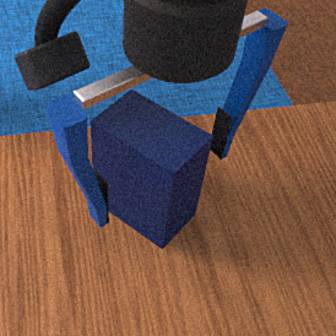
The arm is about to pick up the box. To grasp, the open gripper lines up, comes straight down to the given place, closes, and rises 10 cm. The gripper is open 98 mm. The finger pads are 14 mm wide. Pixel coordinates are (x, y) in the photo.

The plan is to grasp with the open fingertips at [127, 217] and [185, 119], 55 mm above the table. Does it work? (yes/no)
yes
